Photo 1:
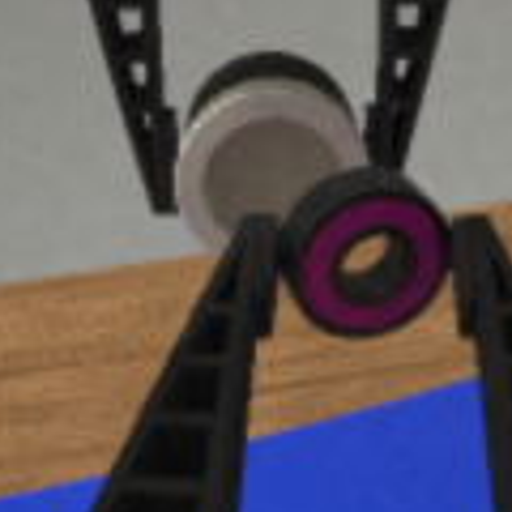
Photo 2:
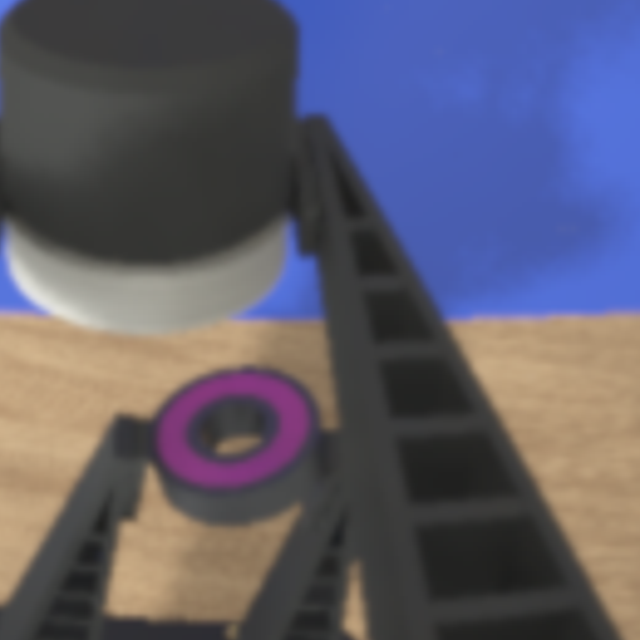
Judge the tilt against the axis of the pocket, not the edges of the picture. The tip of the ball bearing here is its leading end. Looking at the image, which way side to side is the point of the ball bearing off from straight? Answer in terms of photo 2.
Left
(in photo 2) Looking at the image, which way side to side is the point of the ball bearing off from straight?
Left
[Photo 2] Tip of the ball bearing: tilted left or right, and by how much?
Left by 12°
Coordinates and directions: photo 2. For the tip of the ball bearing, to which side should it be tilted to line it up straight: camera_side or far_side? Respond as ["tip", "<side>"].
["tip", "far_side"]
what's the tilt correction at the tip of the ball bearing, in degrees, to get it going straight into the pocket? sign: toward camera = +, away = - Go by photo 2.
-5°
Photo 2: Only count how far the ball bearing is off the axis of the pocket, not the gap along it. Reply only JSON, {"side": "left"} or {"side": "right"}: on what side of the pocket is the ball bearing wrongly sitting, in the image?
{"side": "right"}
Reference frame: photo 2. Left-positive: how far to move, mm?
12.1 mm
